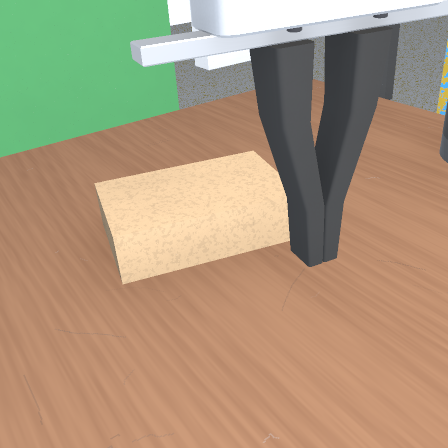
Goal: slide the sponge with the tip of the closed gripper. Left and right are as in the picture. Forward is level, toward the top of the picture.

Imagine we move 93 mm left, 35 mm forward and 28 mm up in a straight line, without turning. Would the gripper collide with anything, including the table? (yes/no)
no
